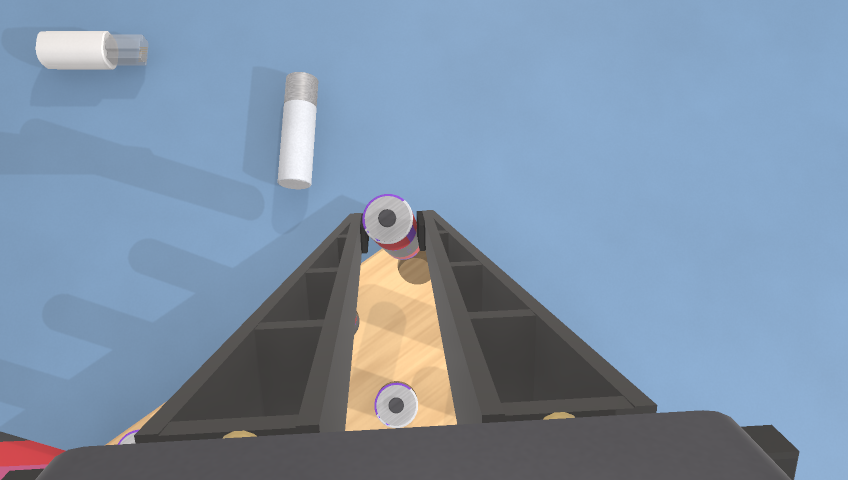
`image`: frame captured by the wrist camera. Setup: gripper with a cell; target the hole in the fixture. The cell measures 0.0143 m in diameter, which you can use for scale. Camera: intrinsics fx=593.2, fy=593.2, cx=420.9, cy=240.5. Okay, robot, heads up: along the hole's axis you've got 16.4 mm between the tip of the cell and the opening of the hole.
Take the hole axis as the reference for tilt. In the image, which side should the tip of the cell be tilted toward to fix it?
Left

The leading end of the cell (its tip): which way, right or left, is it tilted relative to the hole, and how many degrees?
Right, 5°

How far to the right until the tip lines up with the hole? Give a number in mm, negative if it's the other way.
6

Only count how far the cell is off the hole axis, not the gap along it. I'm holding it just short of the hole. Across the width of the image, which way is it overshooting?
To the left.

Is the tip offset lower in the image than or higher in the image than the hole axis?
Higher

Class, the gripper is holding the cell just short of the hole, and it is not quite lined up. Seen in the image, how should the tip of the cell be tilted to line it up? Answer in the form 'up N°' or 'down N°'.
down 6°

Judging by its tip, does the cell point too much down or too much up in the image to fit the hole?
up

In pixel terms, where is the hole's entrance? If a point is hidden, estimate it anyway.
[417, 264]

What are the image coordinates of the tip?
[402, 240]

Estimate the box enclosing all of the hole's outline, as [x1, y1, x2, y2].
[397, 245, 437, 284]

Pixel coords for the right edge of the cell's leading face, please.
[422, 240]

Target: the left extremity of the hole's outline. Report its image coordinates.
[397, 264]

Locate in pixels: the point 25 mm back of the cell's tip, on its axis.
[396, 230]

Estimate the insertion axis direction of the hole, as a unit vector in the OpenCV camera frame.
[-0.04, 0.23, 0.97]

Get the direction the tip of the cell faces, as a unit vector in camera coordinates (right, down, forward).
[0.06, 0.12, 0.99]

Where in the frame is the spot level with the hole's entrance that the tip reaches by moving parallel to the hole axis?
[402, 250]

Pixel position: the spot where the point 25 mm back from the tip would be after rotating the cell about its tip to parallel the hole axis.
[403, 222]
